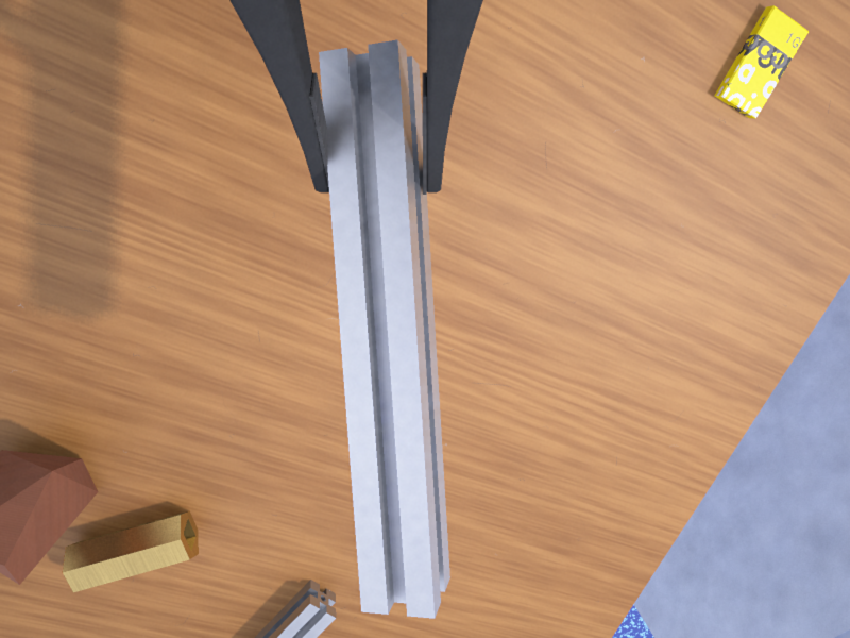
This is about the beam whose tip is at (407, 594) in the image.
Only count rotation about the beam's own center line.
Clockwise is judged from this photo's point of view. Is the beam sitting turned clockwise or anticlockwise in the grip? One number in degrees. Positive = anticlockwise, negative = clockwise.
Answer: -14
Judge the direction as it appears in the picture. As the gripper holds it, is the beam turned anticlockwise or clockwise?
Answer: Clockwise
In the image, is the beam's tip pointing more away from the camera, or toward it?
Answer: Away
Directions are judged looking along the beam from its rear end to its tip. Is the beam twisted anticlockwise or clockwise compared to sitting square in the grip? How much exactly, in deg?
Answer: 14° clockwise
